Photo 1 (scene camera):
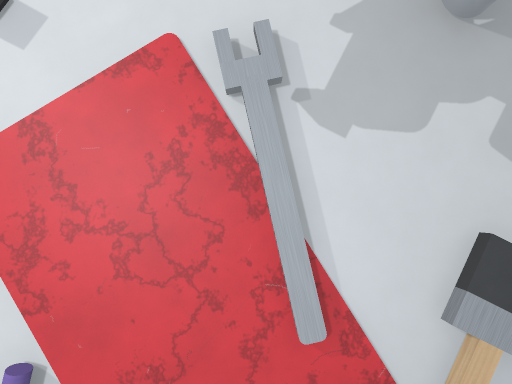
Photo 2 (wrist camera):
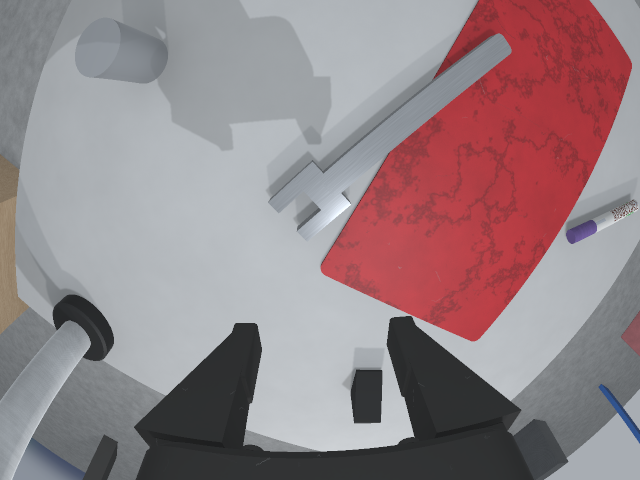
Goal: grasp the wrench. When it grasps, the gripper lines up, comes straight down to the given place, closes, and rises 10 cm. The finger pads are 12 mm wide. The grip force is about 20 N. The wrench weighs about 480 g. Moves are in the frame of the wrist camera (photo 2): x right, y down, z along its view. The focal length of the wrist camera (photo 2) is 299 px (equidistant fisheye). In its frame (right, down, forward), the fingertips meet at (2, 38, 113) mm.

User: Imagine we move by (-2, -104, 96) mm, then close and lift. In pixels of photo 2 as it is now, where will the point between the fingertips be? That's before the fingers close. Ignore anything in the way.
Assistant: (319, 148)

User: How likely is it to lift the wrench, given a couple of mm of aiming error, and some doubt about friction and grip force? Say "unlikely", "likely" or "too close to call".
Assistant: unlikely
